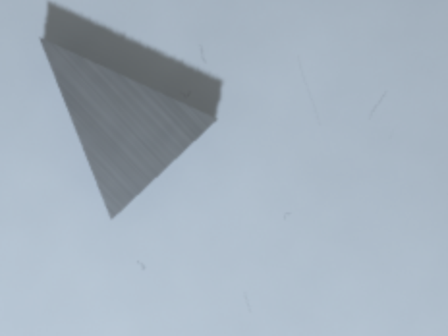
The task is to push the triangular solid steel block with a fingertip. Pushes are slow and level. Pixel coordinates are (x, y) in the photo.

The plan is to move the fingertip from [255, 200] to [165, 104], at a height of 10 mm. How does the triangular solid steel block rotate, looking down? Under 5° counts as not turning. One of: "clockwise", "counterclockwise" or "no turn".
counterclockwise
